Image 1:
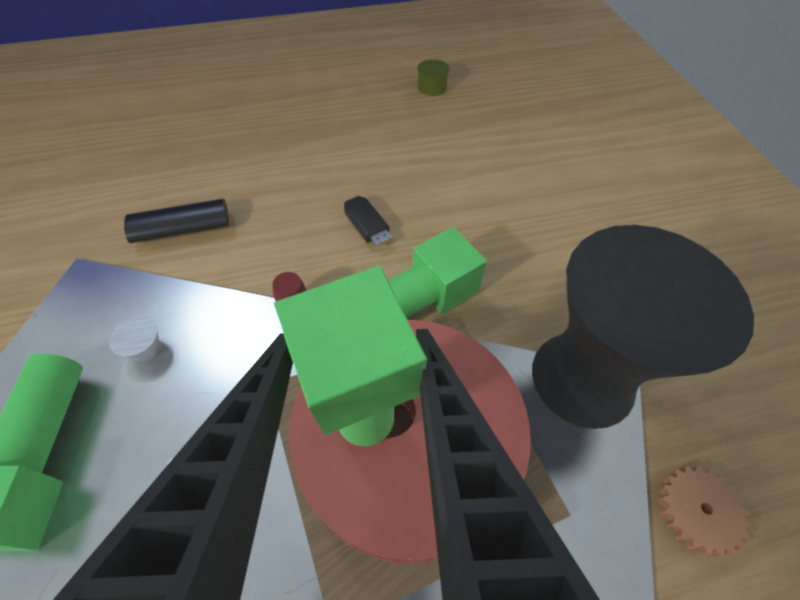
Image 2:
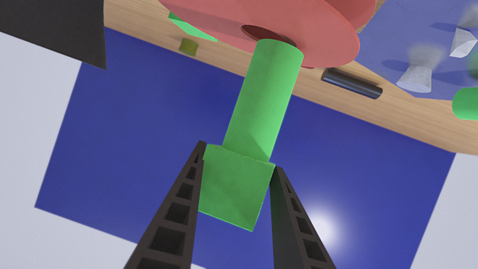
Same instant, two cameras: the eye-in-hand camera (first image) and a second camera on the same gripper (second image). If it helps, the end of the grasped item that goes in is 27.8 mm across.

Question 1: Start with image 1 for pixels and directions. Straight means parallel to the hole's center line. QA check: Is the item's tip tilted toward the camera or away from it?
The tip is tilted 4.0° away from the camera.

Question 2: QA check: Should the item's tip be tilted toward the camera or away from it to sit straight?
The tip should be tilted 4.0° toward the camera.

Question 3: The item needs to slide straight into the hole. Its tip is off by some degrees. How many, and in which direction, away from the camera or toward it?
4.0 degrees, away from the camera.

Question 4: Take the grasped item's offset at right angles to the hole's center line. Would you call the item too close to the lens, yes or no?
Yes

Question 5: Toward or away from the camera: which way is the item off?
Toward the camera

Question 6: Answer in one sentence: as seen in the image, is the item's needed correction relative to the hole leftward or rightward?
Its needed correction is rightward.

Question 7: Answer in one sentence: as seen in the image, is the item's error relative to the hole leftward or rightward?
Its error is leftward.

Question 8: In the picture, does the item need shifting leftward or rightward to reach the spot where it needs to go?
It needs shifting rightward.
